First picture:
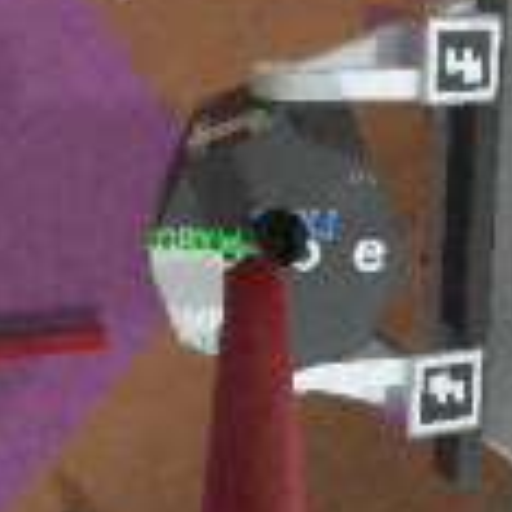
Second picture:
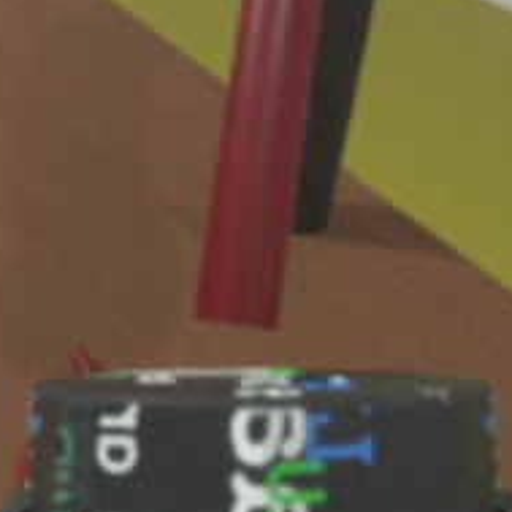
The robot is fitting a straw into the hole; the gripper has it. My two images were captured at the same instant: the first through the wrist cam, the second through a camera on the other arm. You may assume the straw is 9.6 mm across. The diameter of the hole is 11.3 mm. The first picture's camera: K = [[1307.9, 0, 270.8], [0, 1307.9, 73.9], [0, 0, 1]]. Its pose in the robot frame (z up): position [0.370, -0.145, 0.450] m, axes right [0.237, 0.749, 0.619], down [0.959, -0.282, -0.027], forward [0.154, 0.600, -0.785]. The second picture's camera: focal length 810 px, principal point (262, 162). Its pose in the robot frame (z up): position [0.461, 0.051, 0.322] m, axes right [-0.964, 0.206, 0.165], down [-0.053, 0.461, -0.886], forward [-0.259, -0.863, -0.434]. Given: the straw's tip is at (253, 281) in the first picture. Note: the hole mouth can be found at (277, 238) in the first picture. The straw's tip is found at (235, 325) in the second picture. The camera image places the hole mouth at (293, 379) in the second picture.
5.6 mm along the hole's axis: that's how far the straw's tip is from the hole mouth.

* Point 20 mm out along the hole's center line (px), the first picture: (280, 272)
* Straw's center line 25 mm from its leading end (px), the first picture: (253, 310)
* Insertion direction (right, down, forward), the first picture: [-0.02, -0.15, 0.99]
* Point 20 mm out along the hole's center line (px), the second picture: (292, 192)
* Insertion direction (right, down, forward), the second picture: [0.00, 0.98, -0.20]
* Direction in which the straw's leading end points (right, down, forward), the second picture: [-0.14, 0.97, -0.20]
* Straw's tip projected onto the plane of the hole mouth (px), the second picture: (234, 377)
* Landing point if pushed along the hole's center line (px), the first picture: (253, 272)
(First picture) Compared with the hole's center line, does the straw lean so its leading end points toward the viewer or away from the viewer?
Away
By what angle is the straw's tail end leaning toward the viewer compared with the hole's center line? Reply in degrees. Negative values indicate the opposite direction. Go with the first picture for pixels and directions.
+8
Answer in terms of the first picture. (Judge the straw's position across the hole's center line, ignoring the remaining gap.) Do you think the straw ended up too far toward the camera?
No
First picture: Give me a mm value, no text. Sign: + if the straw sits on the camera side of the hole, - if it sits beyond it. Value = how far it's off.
-6
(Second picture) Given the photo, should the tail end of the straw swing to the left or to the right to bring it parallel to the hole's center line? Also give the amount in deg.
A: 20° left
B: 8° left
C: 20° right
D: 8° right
B
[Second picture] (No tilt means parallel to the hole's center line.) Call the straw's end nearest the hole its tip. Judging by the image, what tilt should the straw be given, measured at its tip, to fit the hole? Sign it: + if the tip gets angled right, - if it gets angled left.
8°
